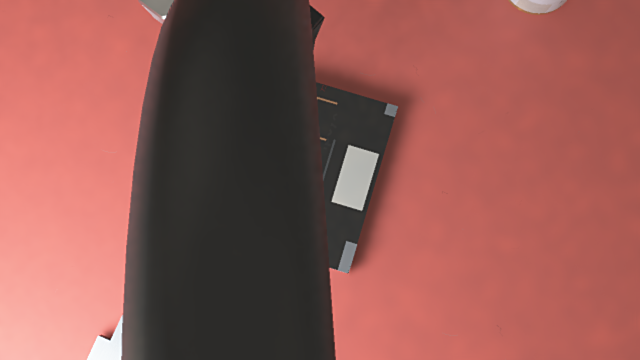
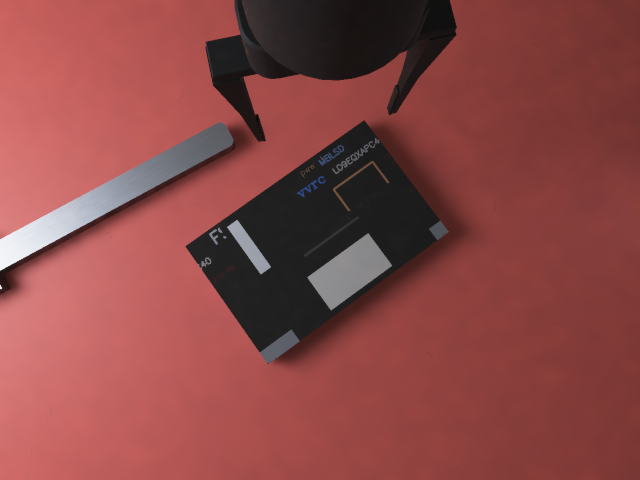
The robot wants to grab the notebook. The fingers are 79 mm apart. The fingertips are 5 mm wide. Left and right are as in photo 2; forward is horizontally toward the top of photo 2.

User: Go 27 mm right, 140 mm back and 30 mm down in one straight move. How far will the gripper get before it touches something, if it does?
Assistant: All the way
